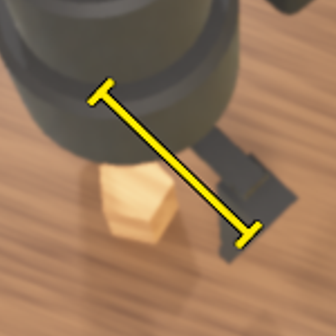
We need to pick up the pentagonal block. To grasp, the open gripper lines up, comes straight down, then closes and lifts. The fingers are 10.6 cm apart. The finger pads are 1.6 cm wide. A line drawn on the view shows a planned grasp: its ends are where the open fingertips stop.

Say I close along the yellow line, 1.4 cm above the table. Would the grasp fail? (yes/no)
yes
